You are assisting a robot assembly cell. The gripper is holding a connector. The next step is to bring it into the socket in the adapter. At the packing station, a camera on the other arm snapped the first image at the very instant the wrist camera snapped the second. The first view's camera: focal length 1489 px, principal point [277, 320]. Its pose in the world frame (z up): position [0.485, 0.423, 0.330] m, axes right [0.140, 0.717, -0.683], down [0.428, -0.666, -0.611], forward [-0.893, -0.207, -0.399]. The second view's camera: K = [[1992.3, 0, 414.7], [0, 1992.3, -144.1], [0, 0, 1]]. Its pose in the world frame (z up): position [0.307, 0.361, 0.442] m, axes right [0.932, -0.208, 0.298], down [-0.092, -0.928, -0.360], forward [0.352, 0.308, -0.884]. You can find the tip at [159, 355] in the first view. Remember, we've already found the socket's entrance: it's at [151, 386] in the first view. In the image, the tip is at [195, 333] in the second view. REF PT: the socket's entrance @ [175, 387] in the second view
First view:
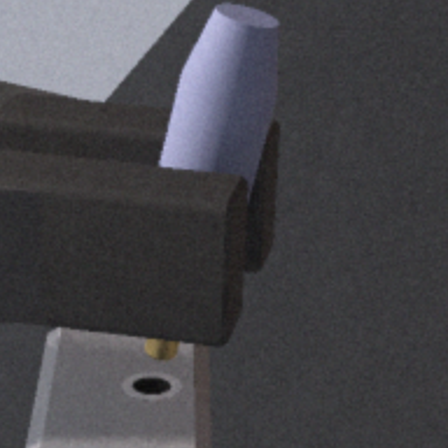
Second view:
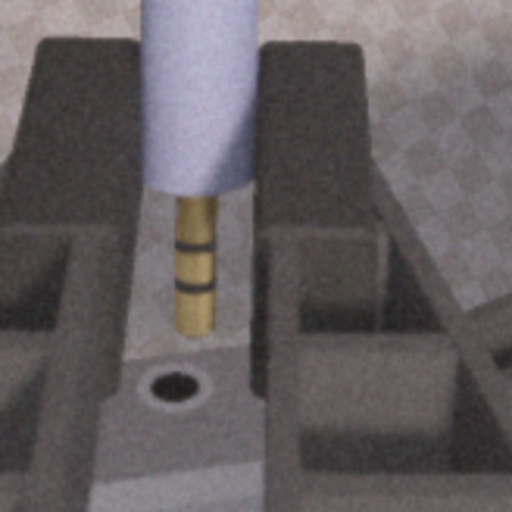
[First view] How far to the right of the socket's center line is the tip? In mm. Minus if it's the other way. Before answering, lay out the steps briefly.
Tip at [159, 355], socket at [151, 386]
Gap along the axis ≈ 4.7 mm
Pushed straight in, it lands at [158, 394]
Its miss has a component of 7.1 px right
Scale that way ≈ 9.32 px/mm
Offset = 7.1 / 9.32 = 0.8 mm
=> 0.8
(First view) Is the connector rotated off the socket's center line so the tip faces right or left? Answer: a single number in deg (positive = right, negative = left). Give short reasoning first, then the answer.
Tip at [159, 355]
30 mm back along its center line: [227, 92]
If it were straight, that would be at [165, 80]
The difference has a component of 61.6 px right
At about 10.32 px/mm, that's 61.6 / 10.32 = 6.0 mm
Its back end leans asin(6.0 / 30) = 12° that way, so its tip points left
=> -12
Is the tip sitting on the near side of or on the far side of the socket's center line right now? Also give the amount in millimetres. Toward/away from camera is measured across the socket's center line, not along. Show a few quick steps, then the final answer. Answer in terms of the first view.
The first view: tip at [159, 355], socket at [151, 386]
The second view: tip at [195, 333], socket at [175, 387]
Let g be the gap along the axis, d the offset away from the first view's camera, and s the offset to the right in the first view
s ≈ 0.8 mm
In the first view it looks 3.3 mm out along the axis: 0.88 g + 0.47 d = 3.3
In the second view it looks 1.6 mm across the axis (right is positive): -0.98 d - 0.19 s = 1.6
Solving: g = 4.7 mm, d = -1.8 mm
=> Near side, 1.8 mm
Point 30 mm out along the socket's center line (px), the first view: [157, 120]
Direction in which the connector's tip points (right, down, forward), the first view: [-0.25, 0.86, 0.44]
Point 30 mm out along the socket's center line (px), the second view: [177, 75]
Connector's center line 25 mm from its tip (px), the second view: [199, 47]
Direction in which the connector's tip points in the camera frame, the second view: [-0.03, 0.98, 0.19]
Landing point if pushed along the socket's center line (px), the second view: [194, 379]
